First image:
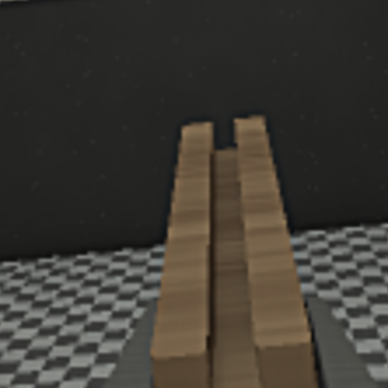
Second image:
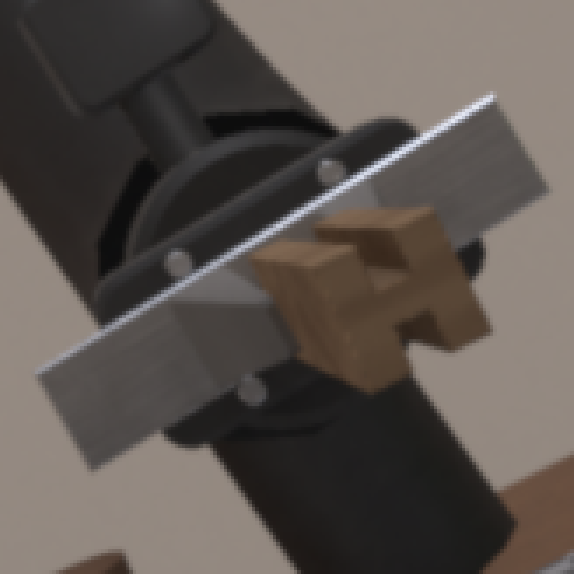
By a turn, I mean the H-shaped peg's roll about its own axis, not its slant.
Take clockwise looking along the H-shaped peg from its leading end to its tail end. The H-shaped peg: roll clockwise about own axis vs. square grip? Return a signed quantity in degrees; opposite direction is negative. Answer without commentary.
5.0
